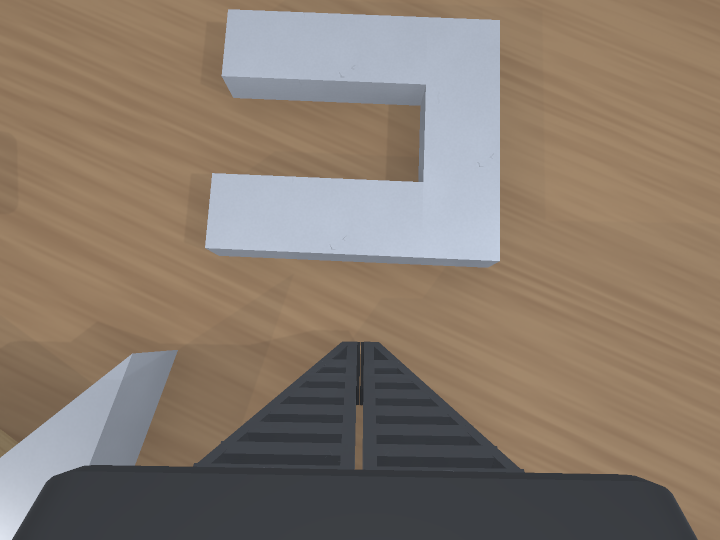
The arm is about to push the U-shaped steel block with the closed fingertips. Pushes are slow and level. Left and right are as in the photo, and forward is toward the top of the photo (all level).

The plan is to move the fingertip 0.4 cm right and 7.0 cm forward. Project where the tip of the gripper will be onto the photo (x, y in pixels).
[370, 140]

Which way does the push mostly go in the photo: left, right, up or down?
up

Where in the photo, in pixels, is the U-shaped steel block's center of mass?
[373, 139]

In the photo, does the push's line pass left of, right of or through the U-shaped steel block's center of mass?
Through it

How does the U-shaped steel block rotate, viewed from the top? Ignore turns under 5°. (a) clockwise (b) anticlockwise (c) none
c
